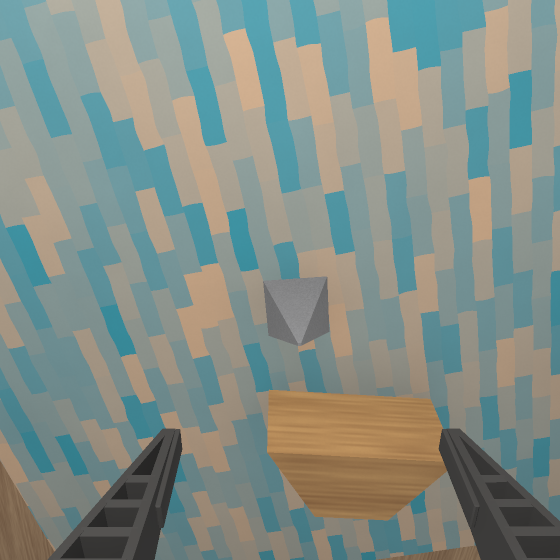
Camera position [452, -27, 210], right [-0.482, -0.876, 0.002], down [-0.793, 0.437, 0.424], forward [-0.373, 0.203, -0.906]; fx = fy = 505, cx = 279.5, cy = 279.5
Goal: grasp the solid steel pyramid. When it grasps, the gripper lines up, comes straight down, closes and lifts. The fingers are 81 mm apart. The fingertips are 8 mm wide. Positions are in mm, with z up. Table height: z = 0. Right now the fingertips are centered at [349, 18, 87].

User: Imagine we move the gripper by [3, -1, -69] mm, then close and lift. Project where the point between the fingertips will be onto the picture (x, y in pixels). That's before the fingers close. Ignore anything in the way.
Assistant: [299, 320]

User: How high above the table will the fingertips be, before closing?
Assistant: 18 mm

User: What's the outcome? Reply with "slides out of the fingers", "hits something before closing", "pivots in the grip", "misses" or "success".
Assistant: success

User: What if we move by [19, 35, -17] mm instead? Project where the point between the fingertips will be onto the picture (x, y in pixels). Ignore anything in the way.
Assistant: [192, 404]

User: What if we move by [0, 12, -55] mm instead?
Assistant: [278, 356]

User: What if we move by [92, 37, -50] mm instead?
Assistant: [87, 199]

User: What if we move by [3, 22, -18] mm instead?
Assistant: [248, 418]
